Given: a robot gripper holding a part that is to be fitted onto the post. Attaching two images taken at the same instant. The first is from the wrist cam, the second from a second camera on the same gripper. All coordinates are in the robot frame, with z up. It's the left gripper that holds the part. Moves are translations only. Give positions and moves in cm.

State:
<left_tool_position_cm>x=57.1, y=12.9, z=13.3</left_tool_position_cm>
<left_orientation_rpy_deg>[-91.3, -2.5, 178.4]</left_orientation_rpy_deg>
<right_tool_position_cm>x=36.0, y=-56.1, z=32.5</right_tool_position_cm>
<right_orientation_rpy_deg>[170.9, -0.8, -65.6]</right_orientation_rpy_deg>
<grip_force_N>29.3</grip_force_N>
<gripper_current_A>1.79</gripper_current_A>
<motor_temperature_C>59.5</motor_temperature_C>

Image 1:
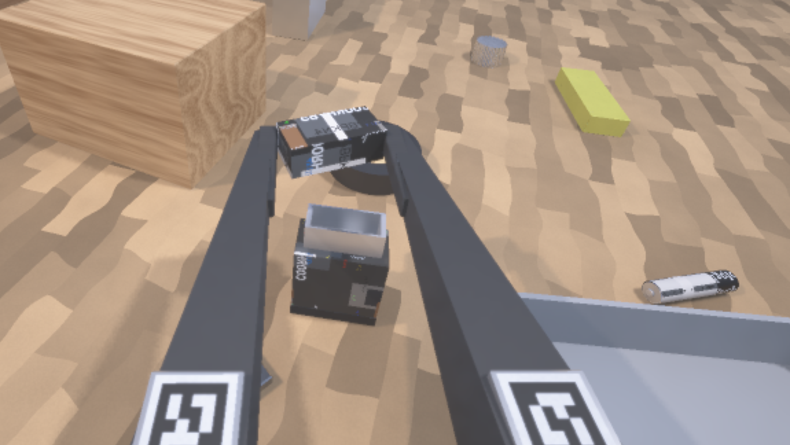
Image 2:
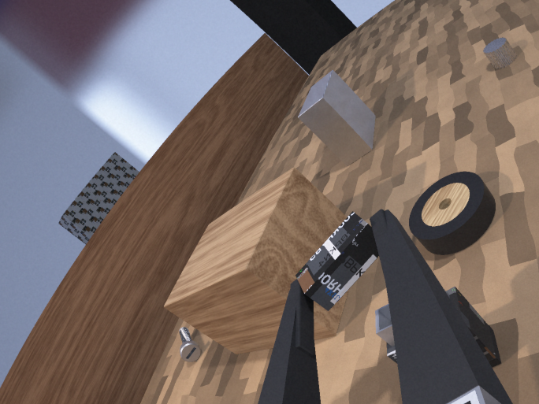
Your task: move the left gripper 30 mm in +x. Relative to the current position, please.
x=3.0, y=0.0, z=0.0
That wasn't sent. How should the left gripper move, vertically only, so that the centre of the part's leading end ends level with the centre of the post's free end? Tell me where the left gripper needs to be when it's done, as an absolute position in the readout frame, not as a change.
x=57.1, y=12.9, z=10.9
